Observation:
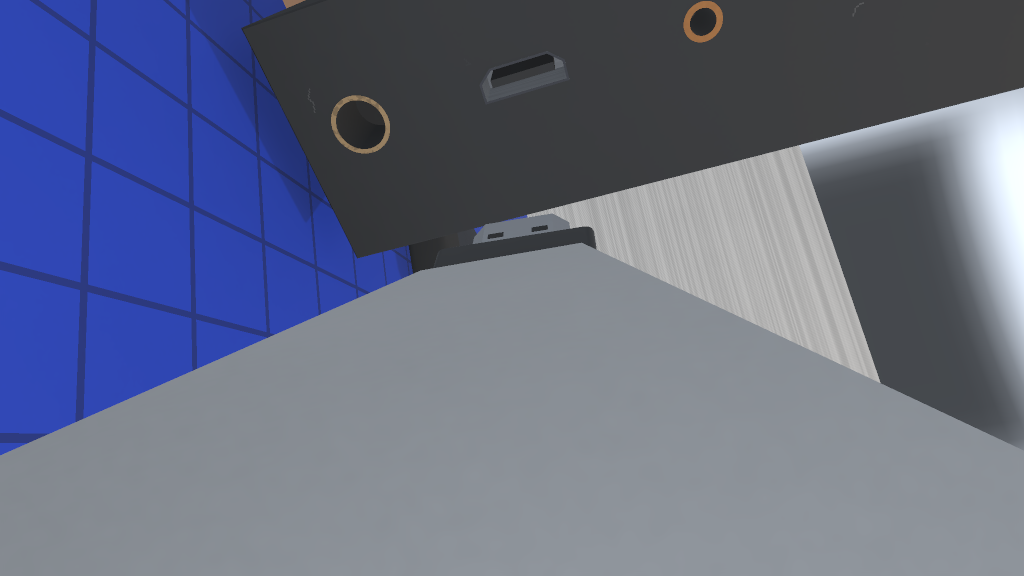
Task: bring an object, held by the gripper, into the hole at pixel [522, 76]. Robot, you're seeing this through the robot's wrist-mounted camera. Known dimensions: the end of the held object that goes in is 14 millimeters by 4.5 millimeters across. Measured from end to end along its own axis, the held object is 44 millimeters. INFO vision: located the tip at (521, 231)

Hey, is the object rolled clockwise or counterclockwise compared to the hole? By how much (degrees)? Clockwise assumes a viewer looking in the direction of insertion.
Clockwise, 5 degrees
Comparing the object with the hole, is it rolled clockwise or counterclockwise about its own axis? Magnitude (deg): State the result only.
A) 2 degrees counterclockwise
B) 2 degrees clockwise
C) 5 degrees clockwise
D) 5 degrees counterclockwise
C
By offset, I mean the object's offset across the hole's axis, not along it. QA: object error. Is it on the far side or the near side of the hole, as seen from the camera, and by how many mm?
Far side, 15.1 mm
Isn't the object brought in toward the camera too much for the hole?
No
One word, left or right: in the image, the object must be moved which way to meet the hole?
left
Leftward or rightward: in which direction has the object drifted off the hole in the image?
Rightward
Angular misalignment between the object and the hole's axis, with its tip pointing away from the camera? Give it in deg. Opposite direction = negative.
0
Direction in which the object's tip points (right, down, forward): [0.05, -0.54, 0.84]
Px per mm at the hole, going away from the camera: 6.0
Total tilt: 1 degree
